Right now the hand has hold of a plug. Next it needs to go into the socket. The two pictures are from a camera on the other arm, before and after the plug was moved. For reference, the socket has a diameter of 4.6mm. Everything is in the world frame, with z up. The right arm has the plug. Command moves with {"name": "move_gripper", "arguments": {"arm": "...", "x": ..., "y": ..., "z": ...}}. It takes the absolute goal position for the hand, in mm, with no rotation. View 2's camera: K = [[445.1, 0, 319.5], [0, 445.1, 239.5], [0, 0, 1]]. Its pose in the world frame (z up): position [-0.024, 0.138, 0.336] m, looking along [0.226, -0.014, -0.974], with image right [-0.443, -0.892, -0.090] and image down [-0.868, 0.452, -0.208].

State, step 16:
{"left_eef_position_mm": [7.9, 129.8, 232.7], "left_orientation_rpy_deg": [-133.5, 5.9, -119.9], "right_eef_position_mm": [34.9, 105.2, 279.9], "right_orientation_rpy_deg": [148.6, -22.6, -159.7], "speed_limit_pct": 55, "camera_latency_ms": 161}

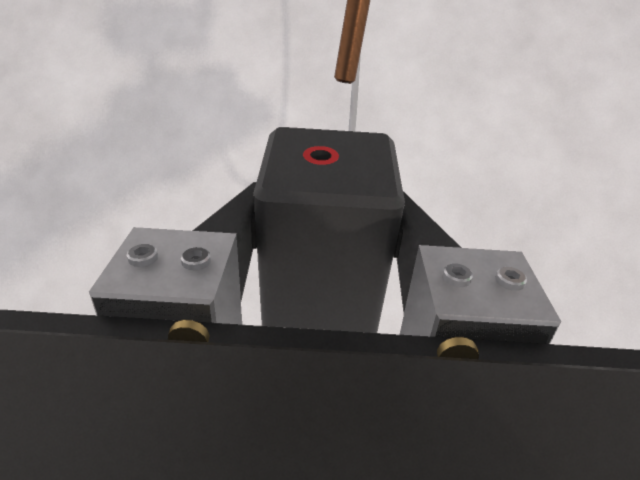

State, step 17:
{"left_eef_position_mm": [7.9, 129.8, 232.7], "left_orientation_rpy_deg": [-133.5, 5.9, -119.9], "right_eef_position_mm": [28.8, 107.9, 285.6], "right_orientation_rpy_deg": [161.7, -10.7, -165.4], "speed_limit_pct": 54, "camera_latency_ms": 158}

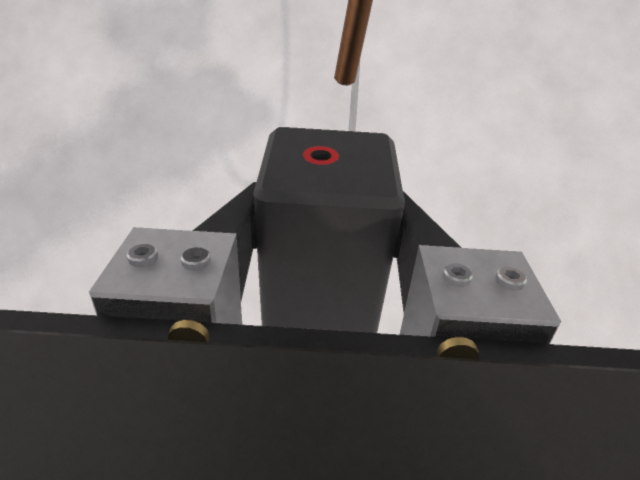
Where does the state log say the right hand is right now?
[28.8, 107.9, 285.6]
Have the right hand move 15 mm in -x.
{"name": "move_gripper", "arguments": {"arm": "right", "x": 13.8, "y": 107.9, "z": 285.6}}
